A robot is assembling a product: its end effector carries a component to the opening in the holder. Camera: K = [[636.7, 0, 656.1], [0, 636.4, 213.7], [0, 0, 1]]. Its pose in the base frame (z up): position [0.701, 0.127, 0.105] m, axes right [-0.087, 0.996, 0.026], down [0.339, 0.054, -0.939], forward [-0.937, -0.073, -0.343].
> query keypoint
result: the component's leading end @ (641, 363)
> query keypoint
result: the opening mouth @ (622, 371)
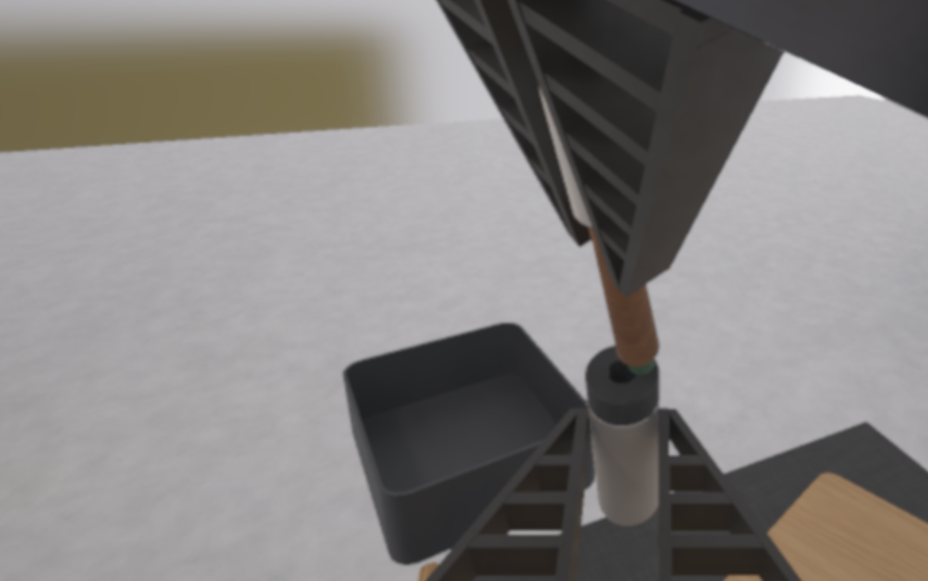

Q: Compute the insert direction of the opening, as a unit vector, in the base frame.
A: [-0.30, 0.00, -0.95]
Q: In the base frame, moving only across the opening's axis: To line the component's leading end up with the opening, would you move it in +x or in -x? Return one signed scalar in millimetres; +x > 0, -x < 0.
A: 1
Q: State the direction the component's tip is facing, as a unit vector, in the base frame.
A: [-0.46, 0.08, -0.89]
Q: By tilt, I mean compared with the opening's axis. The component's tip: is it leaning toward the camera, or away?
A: away
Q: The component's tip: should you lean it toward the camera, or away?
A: toward
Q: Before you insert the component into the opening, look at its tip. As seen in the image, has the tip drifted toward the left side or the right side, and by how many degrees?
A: The right side, 6 degrees
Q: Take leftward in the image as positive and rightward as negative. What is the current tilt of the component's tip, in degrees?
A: -6°
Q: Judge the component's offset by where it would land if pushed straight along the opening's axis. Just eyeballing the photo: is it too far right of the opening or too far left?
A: It's too far right.
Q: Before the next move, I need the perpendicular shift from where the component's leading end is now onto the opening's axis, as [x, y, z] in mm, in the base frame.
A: [0.8, -3.3, -0.2]
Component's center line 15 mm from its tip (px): (630, 313)
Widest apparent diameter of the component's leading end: 27 px
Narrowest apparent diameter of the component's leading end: 23 px
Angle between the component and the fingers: 5°
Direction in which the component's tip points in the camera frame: [0.10, 0.68, 0.73]
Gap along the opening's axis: 2 mm
